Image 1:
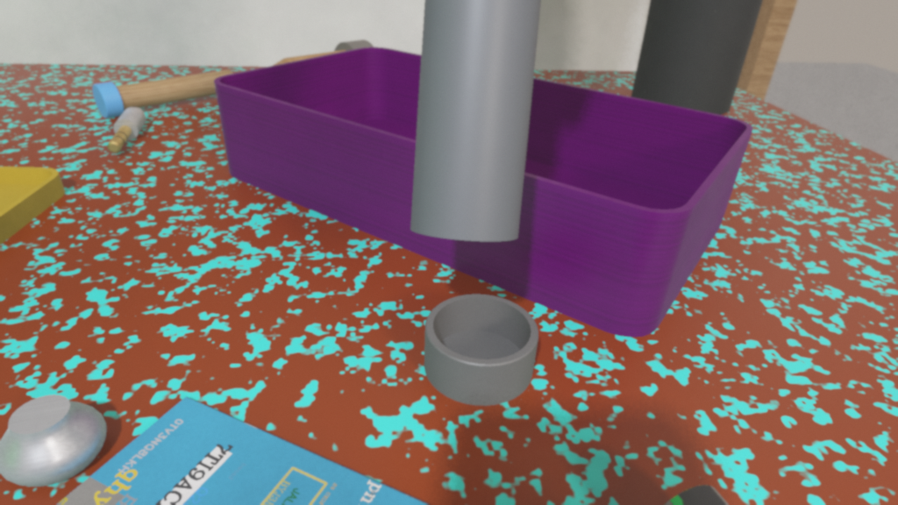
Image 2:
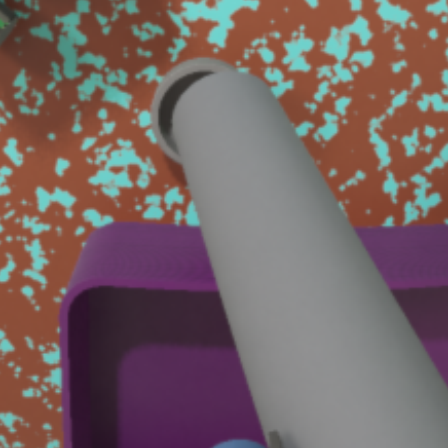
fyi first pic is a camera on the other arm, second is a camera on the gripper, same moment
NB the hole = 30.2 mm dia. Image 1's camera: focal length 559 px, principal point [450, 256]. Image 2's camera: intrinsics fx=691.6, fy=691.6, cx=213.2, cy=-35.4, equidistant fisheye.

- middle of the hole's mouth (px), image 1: [481, 326]
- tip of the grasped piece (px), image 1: [464, 232]
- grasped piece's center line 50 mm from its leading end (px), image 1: [479, 39]
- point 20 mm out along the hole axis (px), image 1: [487, 271]
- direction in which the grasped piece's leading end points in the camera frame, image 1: [-0.07, 0.98, 0.18]
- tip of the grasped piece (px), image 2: [226, 119]
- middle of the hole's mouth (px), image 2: [205, 117]
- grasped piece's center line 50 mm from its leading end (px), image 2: [276, 236]
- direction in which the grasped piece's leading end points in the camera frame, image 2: [-0.20, -0.30, 0.93]
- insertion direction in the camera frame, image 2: [-0.03, 0.02, 1.00]
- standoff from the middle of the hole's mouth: 34 mm
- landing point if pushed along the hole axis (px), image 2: [220, 97]
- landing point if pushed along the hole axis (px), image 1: [457, 331]
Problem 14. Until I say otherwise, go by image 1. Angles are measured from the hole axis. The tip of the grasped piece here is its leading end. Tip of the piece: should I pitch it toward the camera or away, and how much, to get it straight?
Away, 21°
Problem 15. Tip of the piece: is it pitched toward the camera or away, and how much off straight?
Toward, 21°
